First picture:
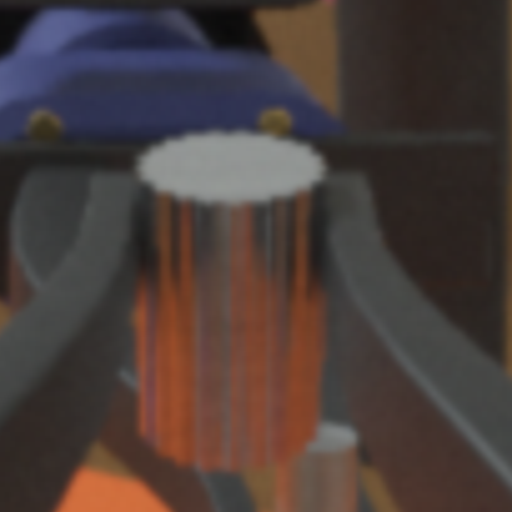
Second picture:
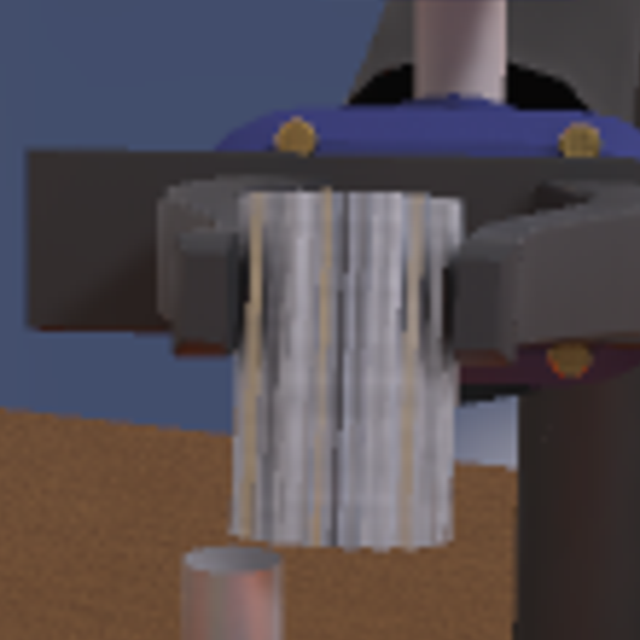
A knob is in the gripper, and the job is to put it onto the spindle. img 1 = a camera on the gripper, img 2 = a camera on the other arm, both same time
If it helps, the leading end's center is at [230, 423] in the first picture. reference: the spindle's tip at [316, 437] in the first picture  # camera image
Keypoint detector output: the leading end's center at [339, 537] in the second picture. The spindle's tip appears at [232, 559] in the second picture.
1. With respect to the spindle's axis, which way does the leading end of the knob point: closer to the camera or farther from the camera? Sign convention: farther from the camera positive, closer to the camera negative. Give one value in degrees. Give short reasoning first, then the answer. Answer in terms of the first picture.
If it were straight, the knob would be seen about 71° from end-on
It's seen about 60° from end-on
Its tail end leans 71 - 60 = 11° closer to the camera, so its leading end points farther from the camera
So: 11
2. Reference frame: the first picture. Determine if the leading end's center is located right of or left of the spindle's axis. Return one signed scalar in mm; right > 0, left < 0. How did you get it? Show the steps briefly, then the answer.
Leading end at [230, 423], spindle at [316, 437]
Gap along the axis ≈ 1.5 mm
Pushed straight on, it lands at [230, 440]
Its miss has a component of 86.5 px left
Scale that way ≈ 12.56 px/mm
Offset = 86.5 / 12.56 = 6.9 mm
So: -6.9
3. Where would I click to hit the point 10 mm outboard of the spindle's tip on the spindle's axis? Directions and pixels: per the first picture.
[318, 315]
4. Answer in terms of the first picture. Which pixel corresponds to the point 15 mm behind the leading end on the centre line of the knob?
[231, 249]
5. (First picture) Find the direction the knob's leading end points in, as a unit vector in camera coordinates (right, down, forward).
[0.00, 0.96, 0.28]
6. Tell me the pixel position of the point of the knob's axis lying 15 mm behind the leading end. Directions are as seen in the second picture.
[347, 307]
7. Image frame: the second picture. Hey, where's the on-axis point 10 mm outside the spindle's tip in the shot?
[232, 410]
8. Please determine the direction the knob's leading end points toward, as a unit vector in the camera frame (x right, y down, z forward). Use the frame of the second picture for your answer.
[-0.03, 1.00, 0.08]
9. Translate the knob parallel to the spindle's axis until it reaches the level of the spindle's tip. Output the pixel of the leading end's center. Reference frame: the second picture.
[339, 559]
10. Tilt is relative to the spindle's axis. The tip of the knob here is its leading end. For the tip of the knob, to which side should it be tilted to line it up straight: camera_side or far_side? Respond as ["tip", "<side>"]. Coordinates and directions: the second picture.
["tip", "far_side"]
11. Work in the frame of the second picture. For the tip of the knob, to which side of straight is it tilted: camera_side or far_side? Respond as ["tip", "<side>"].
["tip", "camera_side"]
